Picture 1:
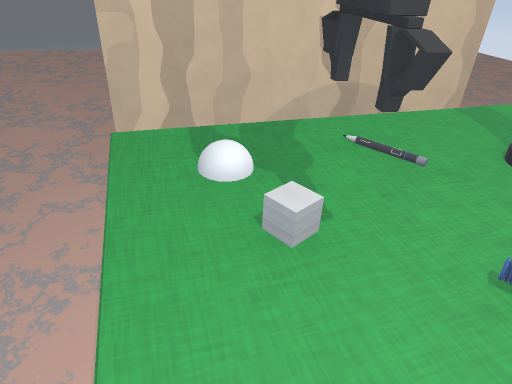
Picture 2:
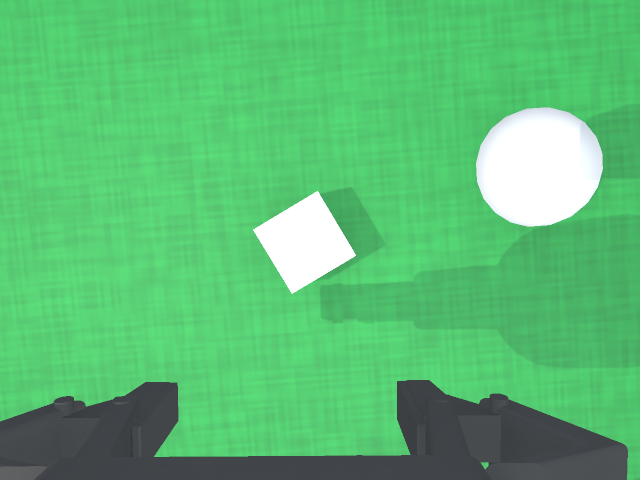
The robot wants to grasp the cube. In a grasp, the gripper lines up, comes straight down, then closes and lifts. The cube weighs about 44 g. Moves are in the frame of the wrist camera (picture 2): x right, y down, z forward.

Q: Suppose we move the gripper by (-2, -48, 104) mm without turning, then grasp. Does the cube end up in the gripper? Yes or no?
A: Yes

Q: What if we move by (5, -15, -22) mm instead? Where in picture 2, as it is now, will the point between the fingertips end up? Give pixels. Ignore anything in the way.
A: (302, 372)

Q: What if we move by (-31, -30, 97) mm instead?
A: (239, 275)

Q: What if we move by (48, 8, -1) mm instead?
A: (446, 428)

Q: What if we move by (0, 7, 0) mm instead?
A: (287, 424)

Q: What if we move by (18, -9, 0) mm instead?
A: (346, 371)

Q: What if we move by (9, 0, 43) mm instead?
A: (318, 363)

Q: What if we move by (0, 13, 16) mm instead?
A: (290, 422)
